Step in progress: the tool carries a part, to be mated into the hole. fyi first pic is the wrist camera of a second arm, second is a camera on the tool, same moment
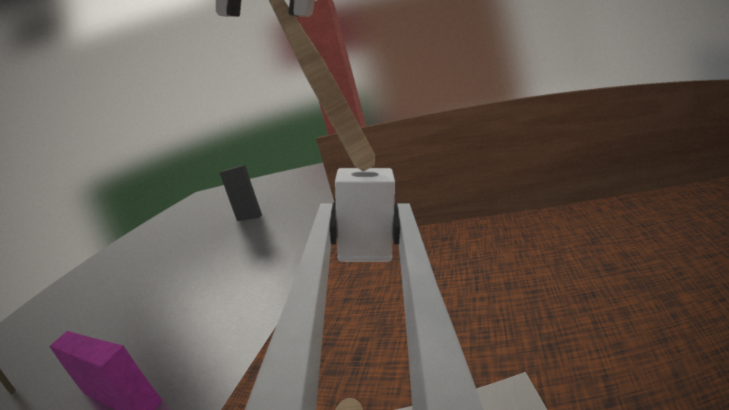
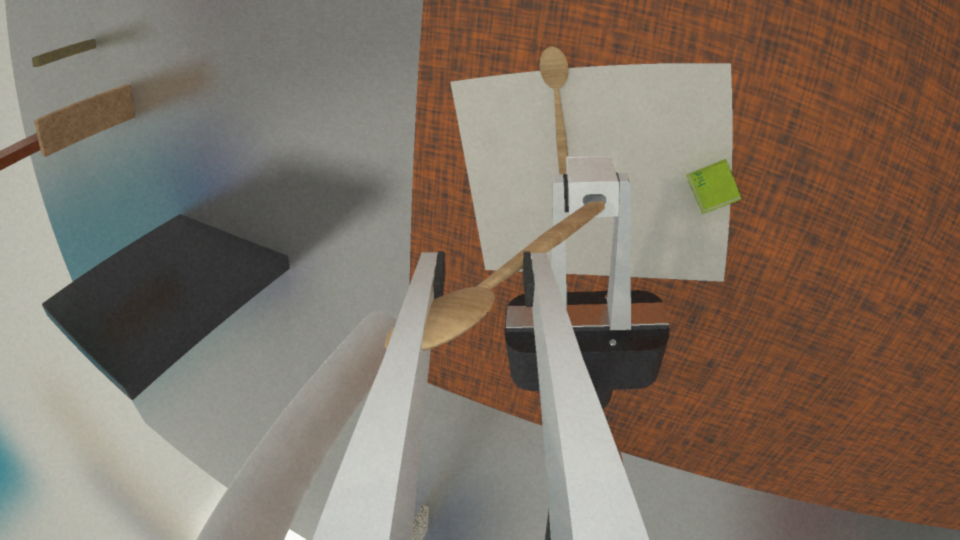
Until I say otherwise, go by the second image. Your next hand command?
Swing the part's tail end 26° to the right and 14° further from the camera, pivoting on its leading end. Turn it 13° clockwise, as seen from its tail end. Move the part 0.2 cm to the left and 0.1 cm nearer to the camera. Then push it straight in.
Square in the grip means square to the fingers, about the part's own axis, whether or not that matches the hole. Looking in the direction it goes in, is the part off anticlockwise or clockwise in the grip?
anticlockwise
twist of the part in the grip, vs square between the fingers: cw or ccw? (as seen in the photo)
ccw
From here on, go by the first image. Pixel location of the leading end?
(369, 168)
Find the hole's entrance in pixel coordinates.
(365, 174)
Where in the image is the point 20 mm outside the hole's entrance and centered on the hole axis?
(364, 130)
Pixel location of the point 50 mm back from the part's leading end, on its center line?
(314, 68)
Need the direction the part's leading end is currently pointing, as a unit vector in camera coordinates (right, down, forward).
[0.47, 0.85, 0.23]
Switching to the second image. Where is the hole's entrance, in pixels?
(594, 200)
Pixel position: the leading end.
(598, 204)
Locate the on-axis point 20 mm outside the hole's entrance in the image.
(598, 218)
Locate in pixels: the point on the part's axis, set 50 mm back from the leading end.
(552, 237)
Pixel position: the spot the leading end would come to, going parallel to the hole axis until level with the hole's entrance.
(598, 201)
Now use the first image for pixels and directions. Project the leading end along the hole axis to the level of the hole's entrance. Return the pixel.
(369, 174)
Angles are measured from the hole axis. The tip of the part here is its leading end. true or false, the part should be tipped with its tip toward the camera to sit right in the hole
false
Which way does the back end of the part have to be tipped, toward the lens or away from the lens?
Toward the lens
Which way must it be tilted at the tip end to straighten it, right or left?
left
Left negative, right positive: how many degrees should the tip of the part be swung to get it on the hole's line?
-28°
